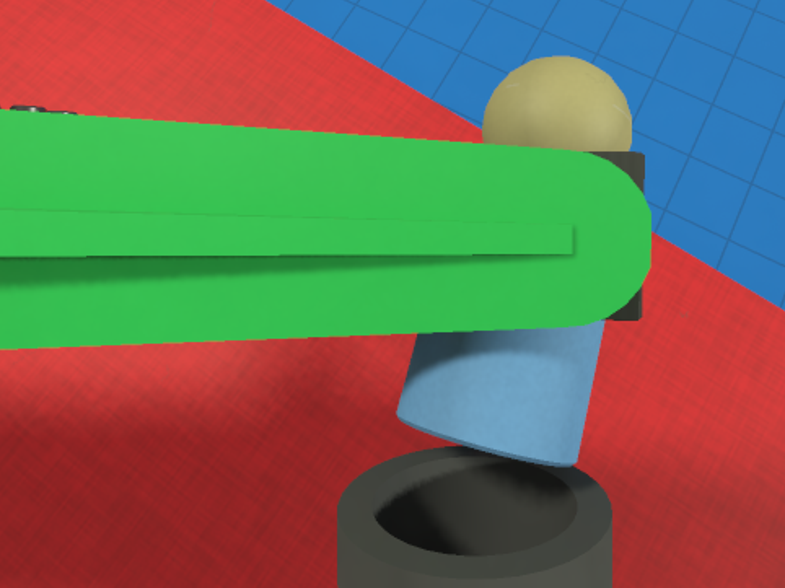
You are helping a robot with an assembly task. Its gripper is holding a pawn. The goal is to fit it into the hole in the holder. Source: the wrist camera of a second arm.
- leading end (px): (484, 440)
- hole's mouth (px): (474, 498)
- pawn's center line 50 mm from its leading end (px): (569, 72)
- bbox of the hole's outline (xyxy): [372, 456, 576, 555]
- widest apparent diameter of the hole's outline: 205 px
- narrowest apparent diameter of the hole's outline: 99 px
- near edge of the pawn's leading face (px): (491, 453)
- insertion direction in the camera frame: [0.00, 1.00, 0.02]
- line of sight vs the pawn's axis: 84°
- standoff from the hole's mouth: 4.7 mm
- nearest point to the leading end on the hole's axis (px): (474, 458)
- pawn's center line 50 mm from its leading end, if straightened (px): (484, 28)
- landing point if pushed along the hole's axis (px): (484, 477)
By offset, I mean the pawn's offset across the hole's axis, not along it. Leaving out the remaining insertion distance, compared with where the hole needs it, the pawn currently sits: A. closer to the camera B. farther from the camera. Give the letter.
B
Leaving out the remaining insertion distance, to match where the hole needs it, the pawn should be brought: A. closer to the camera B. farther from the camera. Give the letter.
A
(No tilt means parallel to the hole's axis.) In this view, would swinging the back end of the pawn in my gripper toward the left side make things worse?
No
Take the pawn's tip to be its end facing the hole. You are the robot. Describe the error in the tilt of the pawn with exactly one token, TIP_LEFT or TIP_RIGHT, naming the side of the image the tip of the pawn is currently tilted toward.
TIP_LEFT
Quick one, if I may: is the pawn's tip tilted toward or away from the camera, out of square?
Toward
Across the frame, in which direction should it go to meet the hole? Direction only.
left
